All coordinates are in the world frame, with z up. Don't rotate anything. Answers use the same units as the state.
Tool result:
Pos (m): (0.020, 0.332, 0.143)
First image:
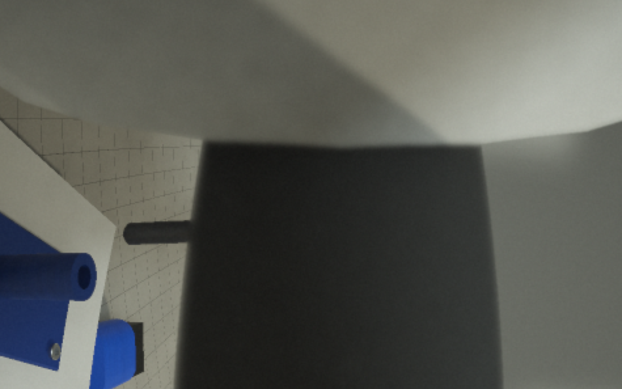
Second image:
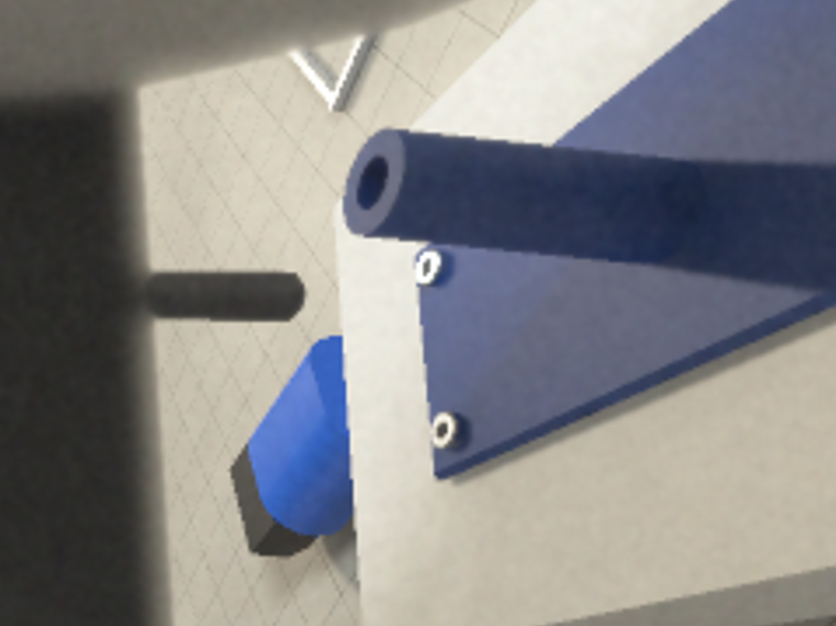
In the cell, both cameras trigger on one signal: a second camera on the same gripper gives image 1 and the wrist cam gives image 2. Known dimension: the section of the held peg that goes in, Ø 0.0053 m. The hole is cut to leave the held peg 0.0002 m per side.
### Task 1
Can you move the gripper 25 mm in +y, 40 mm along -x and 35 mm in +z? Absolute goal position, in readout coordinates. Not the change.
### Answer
(-0.020, 0.357, 0.178)

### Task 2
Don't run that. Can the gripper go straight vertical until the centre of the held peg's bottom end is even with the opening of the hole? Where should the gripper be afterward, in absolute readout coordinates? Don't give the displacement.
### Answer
(0.020, 0.332, 0.136)
